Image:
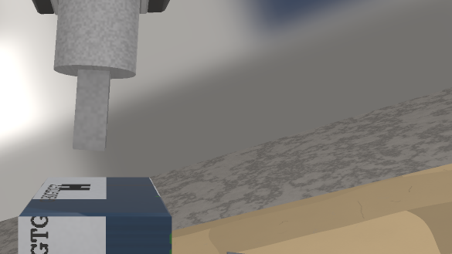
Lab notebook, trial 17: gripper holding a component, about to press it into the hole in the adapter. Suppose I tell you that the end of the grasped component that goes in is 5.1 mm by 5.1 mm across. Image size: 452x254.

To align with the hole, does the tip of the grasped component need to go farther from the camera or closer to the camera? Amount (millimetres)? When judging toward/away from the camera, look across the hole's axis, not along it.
11.1 mm farther
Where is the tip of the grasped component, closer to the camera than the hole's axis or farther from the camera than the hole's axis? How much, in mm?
11.1 mm closer
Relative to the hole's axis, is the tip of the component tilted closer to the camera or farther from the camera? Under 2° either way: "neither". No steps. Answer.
closer
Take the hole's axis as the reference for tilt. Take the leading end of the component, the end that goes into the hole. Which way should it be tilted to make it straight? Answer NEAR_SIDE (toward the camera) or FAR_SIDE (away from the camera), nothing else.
FAR_SIDE
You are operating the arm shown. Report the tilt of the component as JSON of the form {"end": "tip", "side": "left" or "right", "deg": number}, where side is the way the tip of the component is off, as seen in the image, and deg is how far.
{"end": "tip", "side": "left", "deg": 4}
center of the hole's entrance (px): [75, 187]
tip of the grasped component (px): [89, 149]
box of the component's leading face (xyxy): [72, 148, 105, 151]
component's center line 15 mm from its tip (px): [95, 59]
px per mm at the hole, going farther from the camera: 1.1
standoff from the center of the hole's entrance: 8.5 mm
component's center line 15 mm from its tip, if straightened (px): [89, 58]
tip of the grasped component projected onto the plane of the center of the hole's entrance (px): [89, 201]
